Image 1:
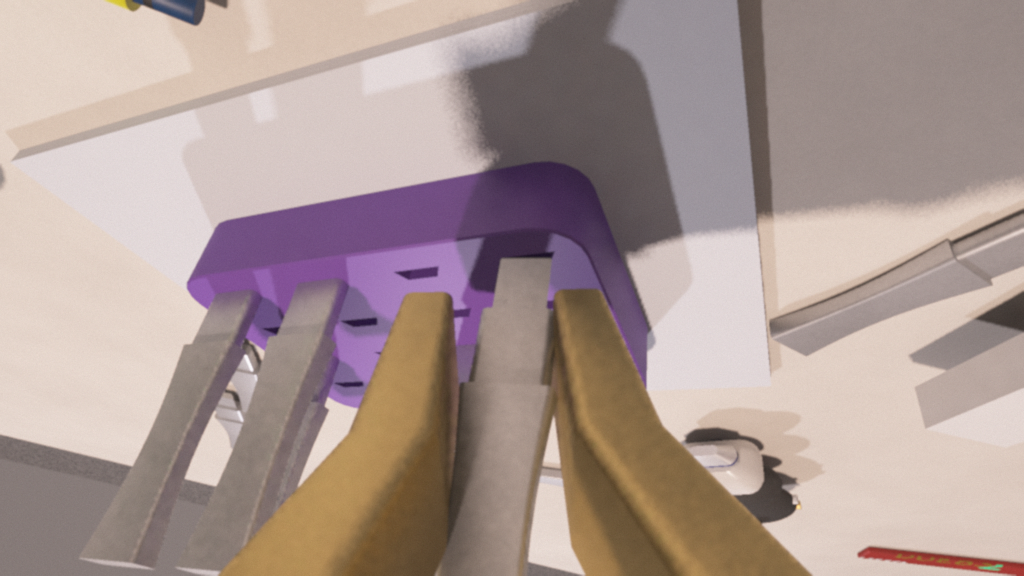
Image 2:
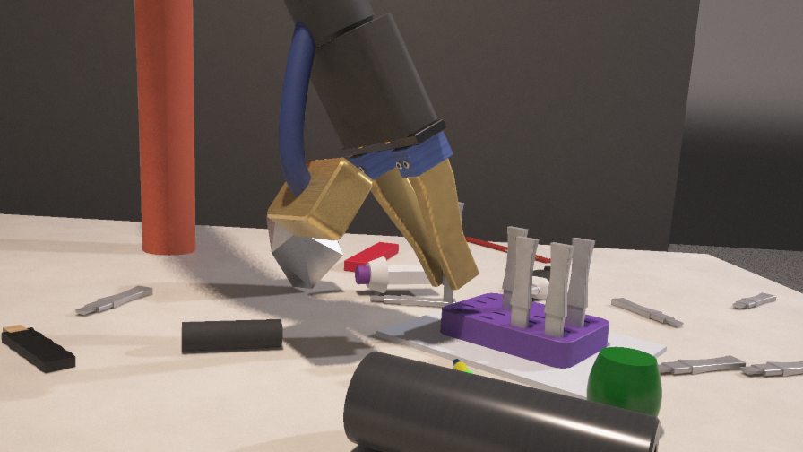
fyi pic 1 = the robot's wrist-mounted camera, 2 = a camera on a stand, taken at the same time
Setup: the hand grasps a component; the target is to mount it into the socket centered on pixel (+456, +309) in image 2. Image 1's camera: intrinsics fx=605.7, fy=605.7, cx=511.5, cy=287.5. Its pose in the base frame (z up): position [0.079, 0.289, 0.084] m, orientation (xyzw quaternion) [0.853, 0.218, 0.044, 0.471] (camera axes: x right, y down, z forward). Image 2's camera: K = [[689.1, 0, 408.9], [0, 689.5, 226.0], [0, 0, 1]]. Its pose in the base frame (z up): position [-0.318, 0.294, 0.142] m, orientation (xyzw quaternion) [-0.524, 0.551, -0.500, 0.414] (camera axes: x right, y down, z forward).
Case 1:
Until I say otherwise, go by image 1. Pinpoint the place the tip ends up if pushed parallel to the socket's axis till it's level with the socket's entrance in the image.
x=531, y=235
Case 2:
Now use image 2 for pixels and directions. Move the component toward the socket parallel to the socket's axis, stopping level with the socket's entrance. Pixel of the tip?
x=448, y=310
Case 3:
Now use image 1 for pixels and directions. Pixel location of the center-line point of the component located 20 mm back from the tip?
x=511, y=370
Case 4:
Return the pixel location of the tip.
x=527, y=262
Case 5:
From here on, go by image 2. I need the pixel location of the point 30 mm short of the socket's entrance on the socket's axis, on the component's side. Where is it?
x=460, y=264
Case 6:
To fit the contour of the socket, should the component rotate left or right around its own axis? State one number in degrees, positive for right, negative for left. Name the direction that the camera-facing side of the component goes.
12
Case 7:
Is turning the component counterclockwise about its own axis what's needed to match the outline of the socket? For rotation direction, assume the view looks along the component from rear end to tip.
yes
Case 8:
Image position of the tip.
x=448, y=302
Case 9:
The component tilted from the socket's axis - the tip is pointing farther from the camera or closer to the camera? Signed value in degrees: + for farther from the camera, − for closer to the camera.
1
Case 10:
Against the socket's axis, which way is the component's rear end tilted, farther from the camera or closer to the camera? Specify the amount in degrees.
1° closer
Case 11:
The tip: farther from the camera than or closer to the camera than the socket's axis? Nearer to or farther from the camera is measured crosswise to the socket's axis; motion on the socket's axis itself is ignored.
closer
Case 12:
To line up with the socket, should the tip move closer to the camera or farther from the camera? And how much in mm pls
4.2 mm farther
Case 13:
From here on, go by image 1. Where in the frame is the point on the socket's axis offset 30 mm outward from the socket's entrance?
x=508, y=418
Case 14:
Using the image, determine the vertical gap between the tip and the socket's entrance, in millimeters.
5.7
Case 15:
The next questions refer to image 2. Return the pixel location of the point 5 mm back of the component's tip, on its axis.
x=449, y=294
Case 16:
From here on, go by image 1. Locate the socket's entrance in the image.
x=530, y=259
